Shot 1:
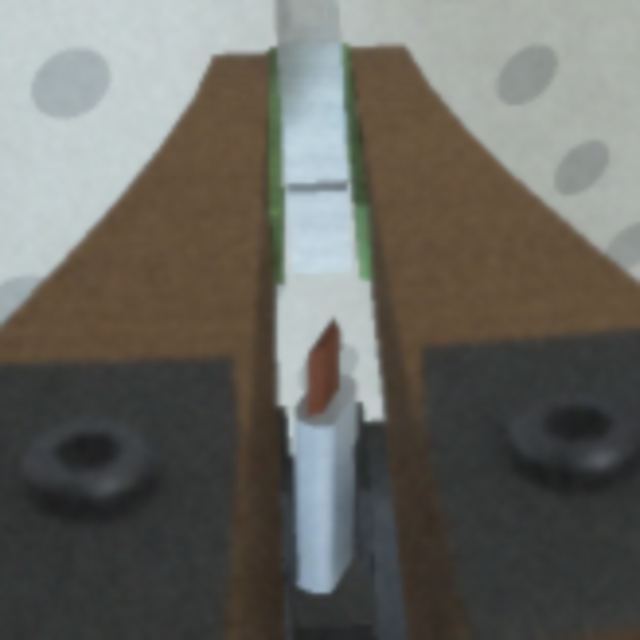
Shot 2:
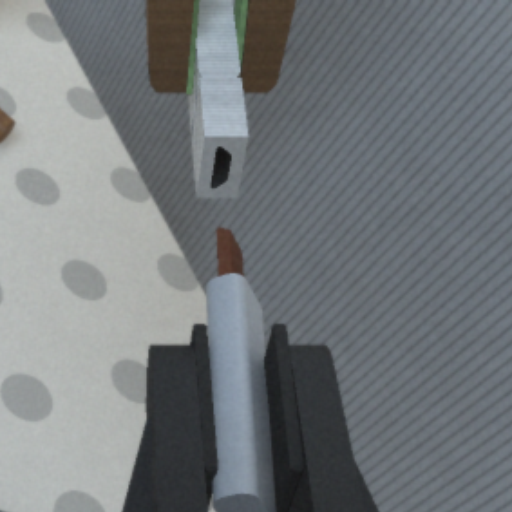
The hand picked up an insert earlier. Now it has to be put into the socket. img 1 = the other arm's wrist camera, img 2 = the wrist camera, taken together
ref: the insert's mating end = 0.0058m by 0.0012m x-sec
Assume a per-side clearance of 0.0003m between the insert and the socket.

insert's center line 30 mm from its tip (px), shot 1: (325, 541)
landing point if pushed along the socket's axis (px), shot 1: (320, 243)
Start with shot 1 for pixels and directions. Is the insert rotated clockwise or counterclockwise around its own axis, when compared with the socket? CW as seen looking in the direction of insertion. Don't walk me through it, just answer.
counterclockwise
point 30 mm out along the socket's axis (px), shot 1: (333, 445)
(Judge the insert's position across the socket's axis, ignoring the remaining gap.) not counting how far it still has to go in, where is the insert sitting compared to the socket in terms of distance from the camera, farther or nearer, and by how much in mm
nearer, 1.2 mm
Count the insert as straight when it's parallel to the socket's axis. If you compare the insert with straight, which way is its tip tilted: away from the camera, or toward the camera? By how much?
Away from the camera, 4 degrees
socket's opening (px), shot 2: (221, 168)
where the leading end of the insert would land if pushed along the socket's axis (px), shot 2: (223, 159)
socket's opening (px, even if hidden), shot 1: (319, 232)
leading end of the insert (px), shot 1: (326, 335)
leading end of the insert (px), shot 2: (231, 241)
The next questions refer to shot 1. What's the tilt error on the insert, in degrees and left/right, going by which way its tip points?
3° right
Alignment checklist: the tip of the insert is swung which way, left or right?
right
